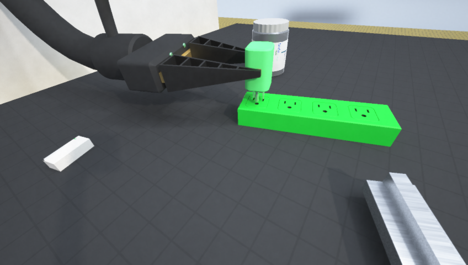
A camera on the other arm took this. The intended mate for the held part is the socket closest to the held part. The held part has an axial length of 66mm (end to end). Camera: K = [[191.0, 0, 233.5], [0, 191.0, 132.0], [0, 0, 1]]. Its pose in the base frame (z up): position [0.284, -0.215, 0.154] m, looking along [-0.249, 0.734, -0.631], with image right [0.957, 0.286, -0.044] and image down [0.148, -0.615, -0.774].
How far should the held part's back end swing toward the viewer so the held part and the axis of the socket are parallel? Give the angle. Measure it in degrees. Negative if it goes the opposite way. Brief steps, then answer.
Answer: If it were straight, the held part would be seen about 61° from end-on
It's seen about 62° from end-on
Its back end leans 62 - 61 = 1° away from the viewer, so its tip points toward the viewer
=> 1

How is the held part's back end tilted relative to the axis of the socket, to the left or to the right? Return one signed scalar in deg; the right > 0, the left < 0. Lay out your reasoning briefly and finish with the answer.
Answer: Tip at (257, 99)
50 mm back along its center line: (259, 59)
If it were straight, that would be at (259, 60)
The difference has a component of 0.4 px to the right
At about 0.89 px/mm, that's 0.4 / 0.89 = 0.4 mm
Its back end leans asin(0.4 / 50) = 0° that way
=> 0

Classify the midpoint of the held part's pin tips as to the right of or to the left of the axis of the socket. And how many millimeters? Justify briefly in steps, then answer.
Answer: Tip at (257, 99), socket at (257, 101)
Gap along the axis ≈ 3.5 mm
Pushed straight in, it lands at (257, 101)
Its miss has a component of 0.2 px to the left
Scale that way ≈ 0.77 px/mm
Offset = 0.2 / 0.77 = 0.3 mm
=> 0.3 mm left

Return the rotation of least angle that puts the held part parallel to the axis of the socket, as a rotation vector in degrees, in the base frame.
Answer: [2, 0, 0]

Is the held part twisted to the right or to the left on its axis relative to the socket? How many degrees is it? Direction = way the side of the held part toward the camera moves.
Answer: Can't tell exactly from this view: probably between 26° left and 11° right. I'd look again from closer, or from another side.

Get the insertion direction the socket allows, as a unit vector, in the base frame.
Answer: [0.00, 0.00, -1.00]

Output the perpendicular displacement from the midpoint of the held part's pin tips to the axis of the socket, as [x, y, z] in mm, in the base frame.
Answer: [0.1, 0.7, 0.0]

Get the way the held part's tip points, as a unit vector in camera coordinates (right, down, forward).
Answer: [0.03, 0.79, 0.61]
